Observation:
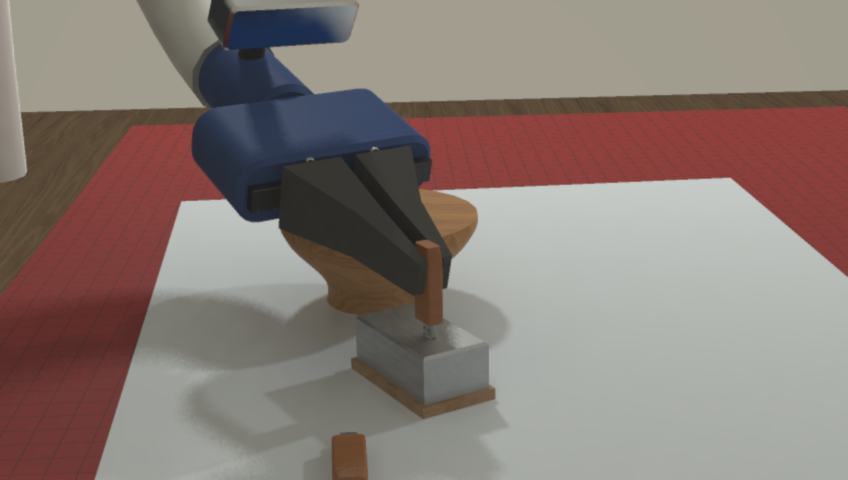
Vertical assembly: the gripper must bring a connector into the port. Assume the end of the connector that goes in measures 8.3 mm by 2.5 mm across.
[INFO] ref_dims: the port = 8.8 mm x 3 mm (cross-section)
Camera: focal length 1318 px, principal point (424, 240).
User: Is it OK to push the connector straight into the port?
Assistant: Yes. It's lined up and straight, so slide it straight in.

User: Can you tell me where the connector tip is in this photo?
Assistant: (429, 335)

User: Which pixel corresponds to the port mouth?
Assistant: (429, 335)

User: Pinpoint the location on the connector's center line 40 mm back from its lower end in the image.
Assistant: (427, 248)

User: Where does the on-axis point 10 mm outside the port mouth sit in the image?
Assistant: (429, 314)

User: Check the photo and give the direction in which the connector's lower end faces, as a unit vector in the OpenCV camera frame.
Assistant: [0.02, 0.95, 0.31]

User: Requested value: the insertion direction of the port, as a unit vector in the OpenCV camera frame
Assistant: [0.02, 0.95, 0.31]

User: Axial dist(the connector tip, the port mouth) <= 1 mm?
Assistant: yes

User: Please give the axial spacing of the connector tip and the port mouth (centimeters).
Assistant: 0.02 cm

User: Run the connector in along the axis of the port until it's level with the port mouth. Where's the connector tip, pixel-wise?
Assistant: (429, 335)

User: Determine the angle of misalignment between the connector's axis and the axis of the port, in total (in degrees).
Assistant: 0°
